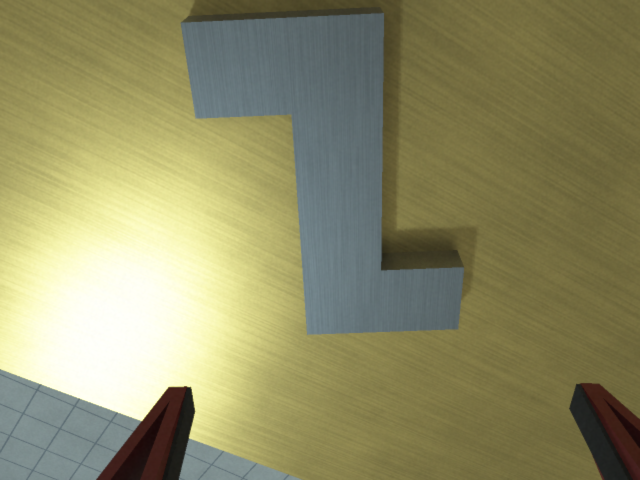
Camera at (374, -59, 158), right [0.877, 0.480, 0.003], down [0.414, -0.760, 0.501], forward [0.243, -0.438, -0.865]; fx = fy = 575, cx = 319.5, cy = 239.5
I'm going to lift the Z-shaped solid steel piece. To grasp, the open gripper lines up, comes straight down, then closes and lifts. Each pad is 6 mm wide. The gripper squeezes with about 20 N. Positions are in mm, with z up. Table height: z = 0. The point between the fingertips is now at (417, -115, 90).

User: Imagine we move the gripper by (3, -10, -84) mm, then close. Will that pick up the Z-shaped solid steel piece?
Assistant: Yes.
